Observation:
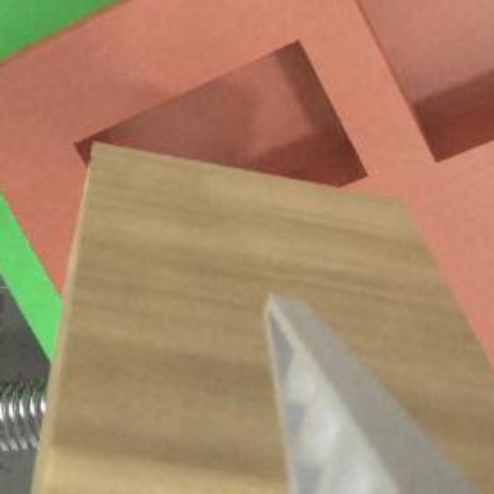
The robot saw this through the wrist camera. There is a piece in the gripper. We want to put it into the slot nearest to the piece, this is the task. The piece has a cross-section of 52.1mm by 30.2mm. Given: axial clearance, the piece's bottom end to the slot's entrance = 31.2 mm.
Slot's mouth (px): x=215, y=159
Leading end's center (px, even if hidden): x=227, y=246
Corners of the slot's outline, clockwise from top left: x=73, y=143, x=299, y=39, x=368, y=176, x=141, y=267
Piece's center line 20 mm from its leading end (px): x=239, y=323
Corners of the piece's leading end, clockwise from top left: x=96, y=143, x=396, y=199, x=347, y=339, x=66, y=290
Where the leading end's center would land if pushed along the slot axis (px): x=244, y=176
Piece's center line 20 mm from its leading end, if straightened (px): x=212, y=308

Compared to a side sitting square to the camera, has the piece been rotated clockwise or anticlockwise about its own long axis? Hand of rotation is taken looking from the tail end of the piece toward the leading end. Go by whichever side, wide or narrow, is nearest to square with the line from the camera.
Clockwise

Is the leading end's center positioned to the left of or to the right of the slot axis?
Right

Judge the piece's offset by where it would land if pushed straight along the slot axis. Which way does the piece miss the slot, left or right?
right

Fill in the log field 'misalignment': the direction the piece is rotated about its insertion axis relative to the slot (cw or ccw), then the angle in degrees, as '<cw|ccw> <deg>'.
cw 40.8

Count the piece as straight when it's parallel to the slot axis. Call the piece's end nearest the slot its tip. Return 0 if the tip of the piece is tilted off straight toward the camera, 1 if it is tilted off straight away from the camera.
0

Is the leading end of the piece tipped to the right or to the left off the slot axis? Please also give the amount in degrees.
12.7° left

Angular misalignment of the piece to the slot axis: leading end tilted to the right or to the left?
Left

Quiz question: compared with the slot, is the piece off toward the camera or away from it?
Away from it
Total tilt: 13.3°
